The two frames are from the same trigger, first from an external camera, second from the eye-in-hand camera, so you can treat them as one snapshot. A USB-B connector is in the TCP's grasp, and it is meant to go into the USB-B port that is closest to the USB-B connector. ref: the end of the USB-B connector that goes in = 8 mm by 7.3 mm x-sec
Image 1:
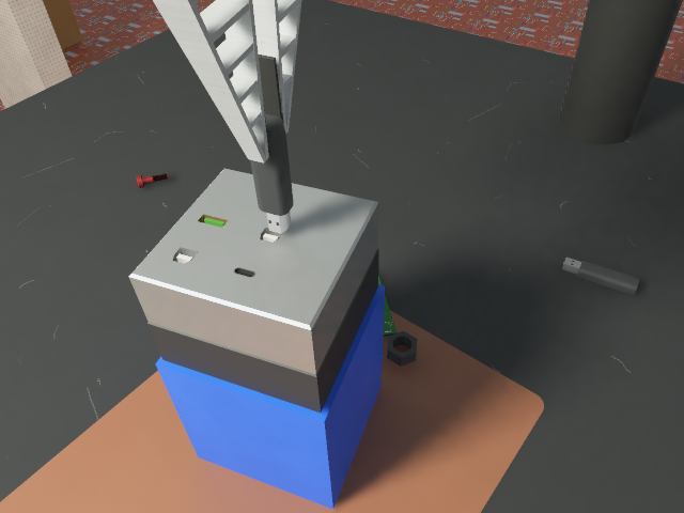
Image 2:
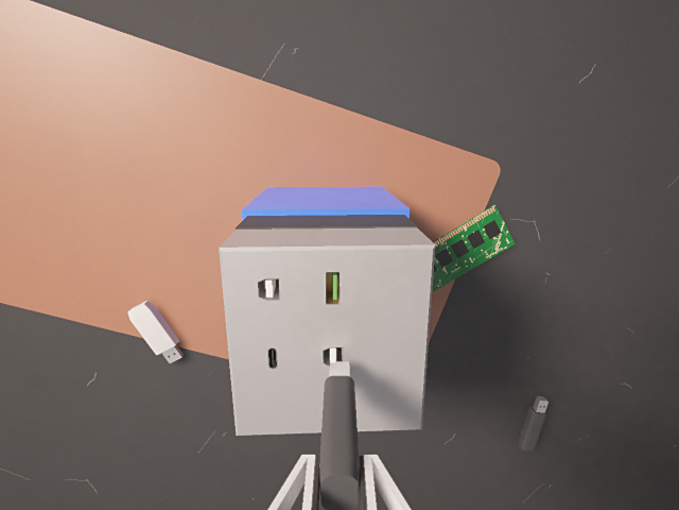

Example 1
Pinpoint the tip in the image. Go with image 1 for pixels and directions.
(279, 226)
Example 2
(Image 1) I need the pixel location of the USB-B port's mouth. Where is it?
(270, 235)
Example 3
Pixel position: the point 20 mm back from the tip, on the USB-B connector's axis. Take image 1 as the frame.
(274, 191)
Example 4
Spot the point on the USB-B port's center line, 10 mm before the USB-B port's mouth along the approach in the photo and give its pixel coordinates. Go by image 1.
(267, 217)
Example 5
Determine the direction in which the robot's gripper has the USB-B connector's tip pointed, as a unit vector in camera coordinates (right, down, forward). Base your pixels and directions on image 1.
[0.02, 0.67, 0.74]
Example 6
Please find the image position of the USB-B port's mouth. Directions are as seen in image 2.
(333, 356)
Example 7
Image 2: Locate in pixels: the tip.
(339, 370)
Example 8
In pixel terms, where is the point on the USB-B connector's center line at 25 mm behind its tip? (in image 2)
(339, 417)
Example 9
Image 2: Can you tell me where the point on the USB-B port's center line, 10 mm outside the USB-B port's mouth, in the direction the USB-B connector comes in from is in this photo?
(333, 371)
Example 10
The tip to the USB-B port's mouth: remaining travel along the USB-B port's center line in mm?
4 mm
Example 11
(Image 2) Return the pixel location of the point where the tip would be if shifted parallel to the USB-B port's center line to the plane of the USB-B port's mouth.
(339, 364)
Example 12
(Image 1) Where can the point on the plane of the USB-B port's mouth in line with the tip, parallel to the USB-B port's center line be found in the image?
(280, 233)
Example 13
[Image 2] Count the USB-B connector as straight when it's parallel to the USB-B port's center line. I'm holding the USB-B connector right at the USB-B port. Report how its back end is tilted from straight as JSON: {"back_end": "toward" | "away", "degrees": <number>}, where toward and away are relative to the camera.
{"back_end": "away", "degrees": 1.7}
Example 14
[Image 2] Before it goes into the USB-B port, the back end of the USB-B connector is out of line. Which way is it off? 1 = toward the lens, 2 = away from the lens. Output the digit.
2
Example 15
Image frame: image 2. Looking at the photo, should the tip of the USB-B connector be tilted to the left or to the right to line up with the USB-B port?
To the left.
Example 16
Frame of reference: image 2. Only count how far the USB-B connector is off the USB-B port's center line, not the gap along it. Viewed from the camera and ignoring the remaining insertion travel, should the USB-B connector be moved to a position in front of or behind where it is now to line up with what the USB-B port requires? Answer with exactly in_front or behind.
in_front
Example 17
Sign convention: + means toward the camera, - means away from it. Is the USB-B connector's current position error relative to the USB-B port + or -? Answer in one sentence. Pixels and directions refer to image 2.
The error is -.
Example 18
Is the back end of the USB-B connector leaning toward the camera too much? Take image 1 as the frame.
Yes
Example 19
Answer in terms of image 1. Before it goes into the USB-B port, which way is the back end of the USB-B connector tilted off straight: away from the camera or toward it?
The back end is tilted 3.1° toward the camera.
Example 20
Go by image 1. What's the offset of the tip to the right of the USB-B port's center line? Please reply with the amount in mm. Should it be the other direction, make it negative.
4
